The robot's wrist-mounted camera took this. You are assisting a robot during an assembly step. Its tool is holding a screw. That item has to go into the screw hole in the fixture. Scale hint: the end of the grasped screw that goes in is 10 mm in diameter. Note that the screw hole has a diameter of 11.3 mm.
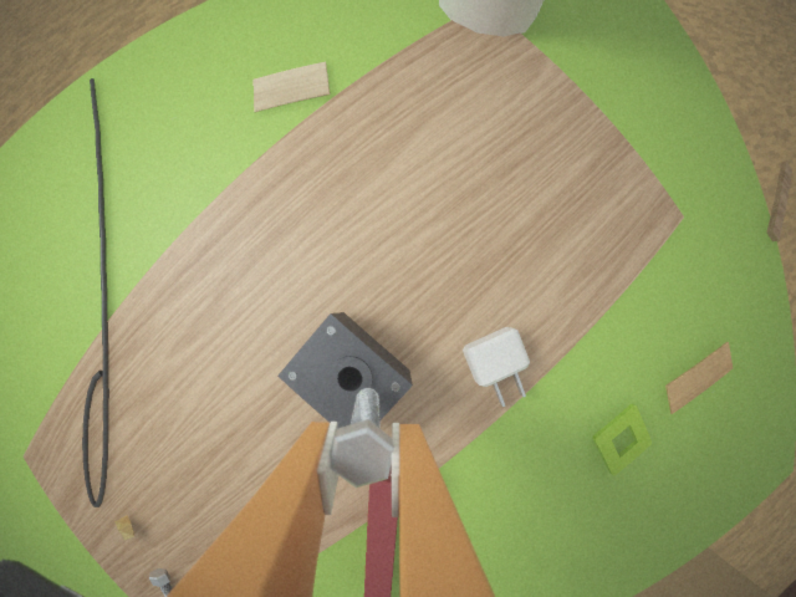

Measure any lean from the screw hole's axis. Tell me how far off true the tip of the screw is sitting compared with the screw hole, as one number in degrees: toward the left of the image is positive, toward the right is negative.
3°

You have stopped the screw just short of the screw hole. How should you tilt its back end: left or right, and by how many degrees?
Left, 3°

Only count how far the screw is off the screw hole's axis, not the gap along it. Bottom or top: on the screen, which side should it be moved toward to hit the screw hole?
top

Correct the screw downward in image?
No

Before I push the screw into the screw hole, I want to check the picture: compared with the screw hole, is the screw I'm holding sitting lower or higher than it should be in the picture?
lower

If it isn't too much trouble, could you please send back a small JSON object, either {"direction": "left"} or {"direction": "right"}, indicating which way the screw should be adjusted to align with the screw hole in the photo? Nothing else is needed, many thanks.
{"direction": "left"}

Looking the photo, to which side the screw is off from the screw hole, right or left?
Right

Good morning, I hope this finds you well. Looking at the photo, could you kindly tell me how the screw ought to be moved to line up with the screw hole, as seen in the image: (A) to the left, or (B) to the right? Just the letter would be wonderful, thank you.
A
